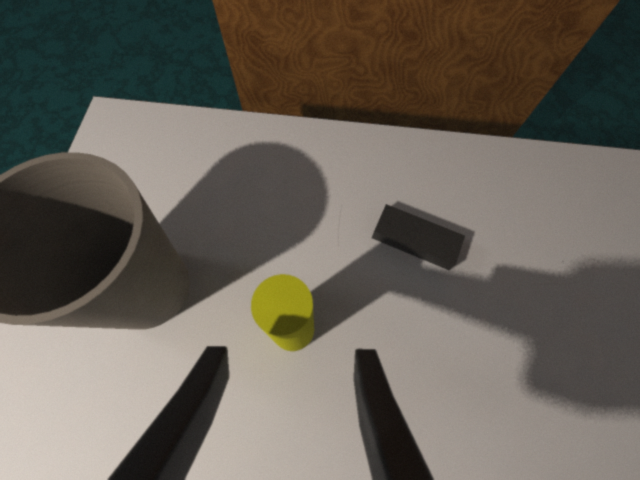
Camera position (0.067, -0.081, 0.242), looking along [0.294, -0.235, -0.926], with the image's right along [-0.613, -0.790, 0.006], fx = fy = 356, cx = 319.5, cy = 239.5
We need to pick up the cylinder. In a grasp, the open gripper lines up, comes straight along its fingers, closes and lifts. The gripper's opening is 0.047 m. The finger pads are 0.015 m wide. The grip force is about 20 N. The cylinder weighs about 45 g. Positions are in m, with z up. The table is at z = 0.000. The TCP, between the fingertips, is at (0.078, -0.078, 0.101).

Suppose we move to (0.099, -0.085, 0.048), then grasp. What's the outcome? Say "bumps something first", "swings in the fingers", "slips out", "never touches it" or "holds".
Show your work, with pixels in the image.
Open fingertips: (241, 326) and (330, 328)
Their height above the table: 0.048 m
Way in: clear.
The fingers overlap it by 0.021 m from their tips.
Width at the pads: 0.027 m
Once gripped, the pads press on it about 5° from head-on.
Weight: about 45 g
Center of mass: (288, 318)
The pads can hold that.
Answer: holds

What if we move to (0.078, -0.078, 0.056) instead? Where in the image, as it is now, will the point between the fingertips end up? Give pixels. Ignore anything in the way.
(297, 369)

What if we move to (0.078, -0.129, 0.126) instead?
(405, 264)

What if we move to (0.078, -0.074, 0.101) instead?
(283, 370)

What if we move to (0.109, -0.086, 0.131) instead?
(250, 264)

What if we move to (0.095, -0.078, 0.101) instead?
(265, 327)

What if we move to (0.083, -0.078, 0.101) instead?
(282, 353)
